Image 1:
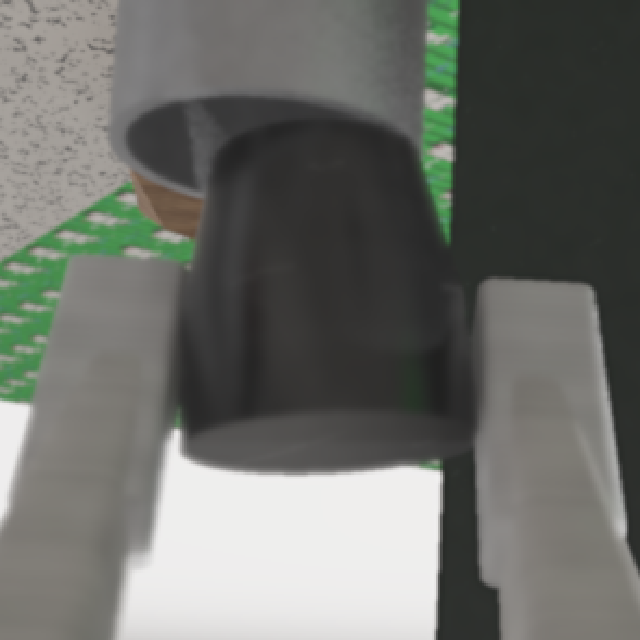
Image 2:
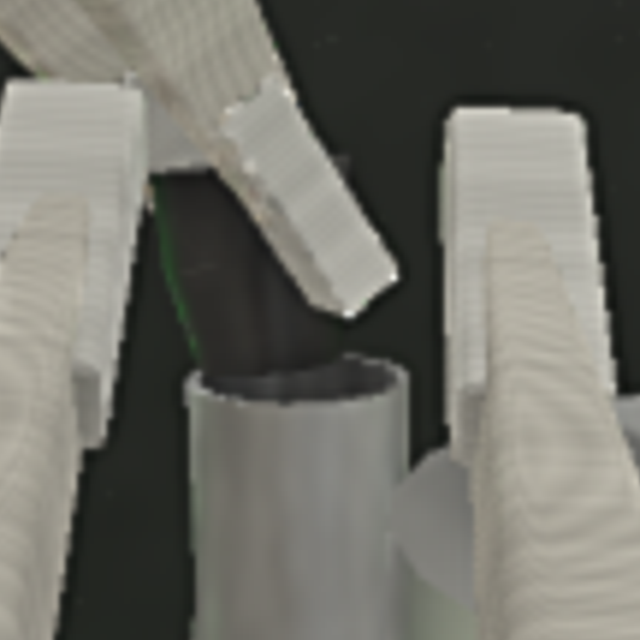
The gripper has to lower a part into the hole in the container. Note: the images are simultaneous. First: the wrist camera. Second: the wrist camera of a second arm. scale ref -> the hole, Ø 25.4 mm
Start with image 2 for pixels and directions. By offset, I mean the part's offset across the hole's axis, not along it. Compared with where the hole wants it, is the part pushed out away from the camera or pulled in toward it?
Pushed out
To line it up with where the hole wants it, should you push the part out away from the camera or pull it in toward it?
Pull in
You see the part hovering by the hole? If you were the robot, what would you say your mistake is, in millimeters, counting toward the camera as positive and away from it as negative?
-3.4 mm
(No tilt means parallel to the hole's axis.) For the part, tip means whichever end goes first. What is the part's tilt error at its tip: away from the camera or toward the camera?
The tip is off by 4.2° toward the camera.
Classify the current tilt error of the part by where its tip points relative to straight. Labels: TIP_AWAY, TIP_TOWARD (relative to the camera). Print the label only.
TIP_TOWARD
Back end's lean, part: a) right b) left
b
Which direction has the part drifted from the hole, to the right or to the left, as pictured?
It has drifted to the left.
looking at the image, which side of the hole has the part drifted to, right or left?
left
